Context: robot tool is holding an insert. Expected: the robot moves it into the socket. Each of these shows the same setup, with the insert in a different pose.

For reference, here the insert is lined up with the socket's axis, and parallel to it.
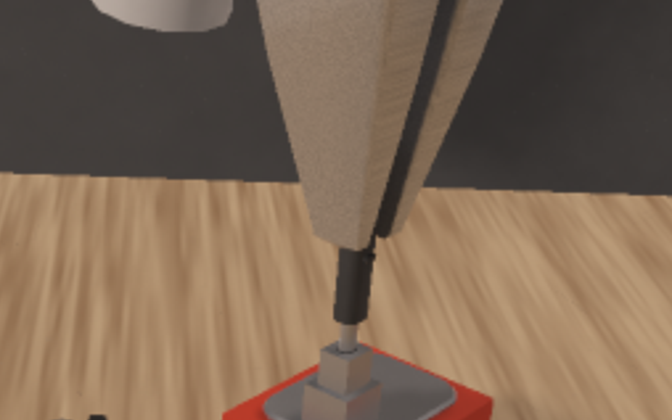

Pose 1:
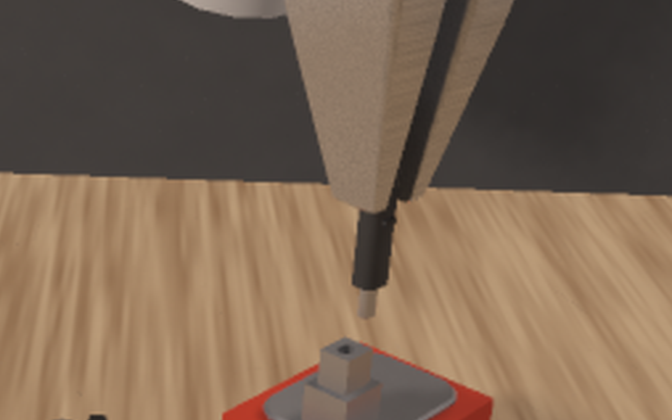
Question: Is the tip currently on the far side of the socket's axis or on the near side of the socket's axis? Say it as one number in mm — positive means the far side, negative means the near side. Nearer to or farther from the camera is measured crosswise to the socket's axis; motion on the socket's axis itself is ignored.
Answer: -2
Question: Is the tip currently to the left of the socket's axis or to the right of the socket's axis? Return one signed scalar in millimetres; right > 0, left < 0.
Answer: 3
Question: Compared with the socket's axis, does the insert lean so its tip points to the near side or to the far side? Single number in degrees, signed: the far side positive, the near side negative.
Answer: 0
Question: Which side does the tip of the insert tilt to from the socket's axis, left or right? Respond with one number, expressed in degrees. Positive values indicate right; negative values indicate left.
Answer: 0
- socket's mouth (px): [347, 348]

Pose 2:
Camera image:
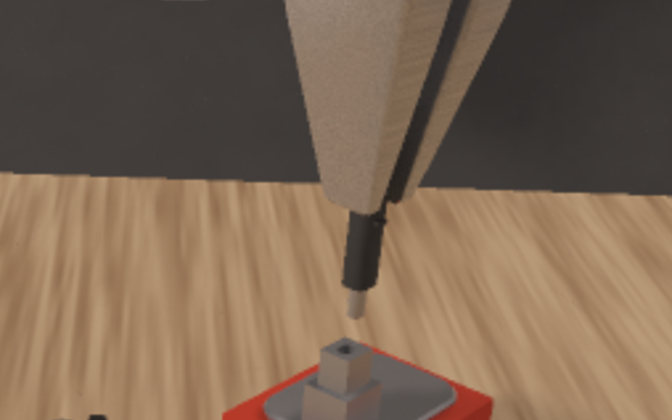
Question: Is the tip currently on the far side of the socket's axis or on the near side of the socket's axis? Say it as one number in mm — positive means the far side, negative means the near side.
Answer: -1
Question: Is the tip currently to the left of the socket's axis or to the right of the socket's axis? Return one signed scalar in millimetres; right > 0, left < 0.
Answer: 1
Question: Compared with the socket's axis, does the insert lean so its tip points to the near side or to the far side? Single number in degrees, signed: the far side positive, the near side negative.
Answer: 0
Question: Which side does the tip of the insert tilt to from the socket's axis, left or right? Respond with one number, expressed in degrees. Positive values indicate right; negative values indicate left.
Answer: -1
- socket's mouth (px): [347, 348]

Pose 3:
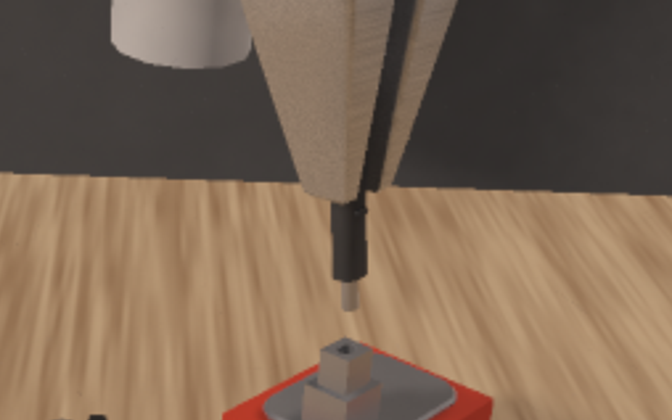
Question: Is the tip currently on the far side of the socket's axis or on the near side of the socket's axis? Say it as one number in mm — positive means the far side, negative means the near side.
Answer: 3
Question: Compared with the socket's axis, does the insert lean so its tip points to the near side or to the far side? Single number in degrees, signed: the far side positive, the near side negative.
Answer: -4
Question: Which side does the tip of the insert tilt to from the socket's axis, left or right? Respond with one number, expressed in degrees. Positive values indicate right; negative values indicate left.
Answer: 6
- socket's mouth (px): [347, 348]

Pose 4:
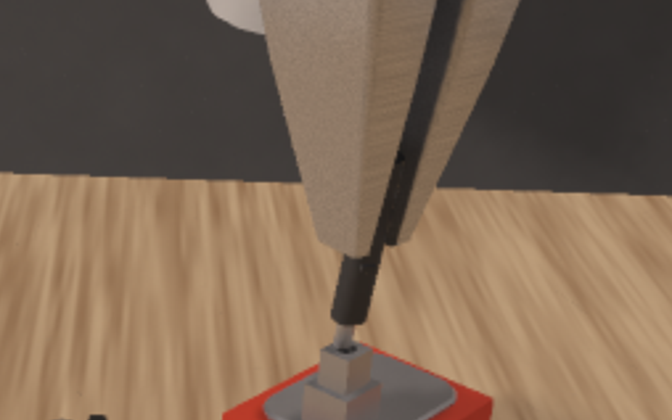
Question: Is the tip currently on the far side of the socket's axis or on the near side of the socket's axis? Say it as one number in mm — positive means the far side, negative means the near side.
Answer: 1
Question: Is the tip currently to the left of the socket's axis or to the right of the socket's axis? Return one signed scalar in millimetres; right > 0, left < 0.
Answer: -1
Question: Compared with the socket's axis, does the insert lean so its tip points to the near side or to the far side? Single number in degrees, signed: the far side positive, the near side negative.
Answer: 8
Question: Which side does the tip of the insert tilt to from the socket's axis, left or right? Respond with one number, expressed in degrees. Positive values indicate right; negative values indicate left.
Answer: -6
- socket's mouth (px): [347, 348]

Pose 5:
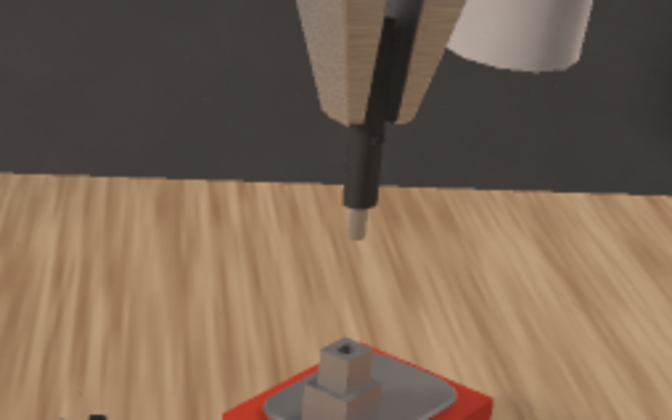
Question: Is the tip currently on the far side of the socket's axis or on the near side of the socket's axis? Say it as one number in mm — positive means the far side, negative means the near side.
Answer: 10
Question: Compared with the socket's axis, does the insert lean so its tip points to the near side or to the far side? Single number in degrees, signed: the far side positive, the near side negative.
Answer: -4
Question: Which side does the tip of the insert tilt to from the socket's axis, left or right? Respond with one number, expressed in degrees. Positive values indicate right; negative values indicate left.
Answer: 0
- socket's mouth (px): [347, 348]

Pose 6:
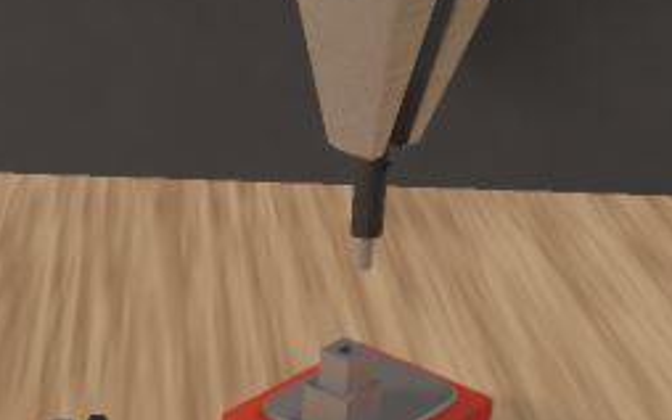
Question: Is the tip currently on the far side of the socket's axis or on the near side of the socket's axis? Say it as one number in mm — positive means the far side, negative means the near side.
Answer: 1
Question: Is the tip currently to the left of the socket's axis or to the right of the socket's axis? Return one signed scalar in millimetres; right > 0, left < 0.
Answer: 2
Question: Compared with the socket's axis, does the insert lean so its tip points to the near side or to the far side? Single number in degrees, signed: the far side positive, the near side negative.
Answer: -3
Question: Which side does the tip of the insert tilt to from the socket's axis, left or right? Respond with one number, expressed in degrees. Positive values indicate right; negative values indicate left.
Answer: 2
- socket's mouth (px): [347, 348]

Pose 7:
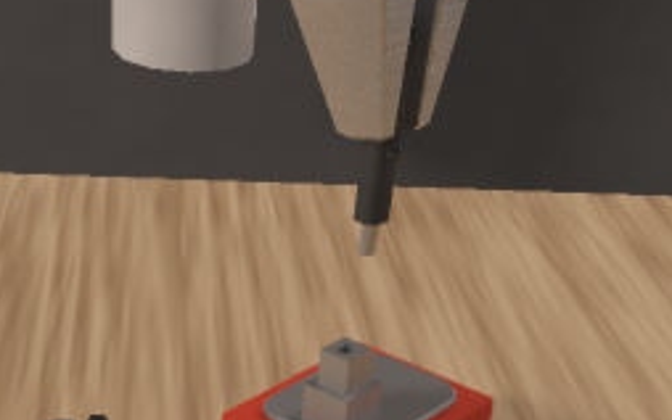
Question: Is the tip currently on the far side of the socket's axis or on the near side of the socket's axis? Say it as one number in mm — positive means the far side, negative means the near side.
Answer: -1
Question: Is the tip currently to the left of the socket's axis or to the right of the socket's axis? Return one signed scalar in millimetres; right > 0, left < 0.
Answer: 2
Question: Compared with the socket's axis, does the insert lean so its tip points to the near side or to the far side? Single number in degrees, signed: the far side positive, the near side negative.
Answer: -2
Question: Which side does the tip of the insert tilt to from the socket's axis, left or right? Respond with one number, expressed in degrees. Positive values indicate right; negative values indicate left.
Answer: -2
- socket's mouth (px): [347, 348]
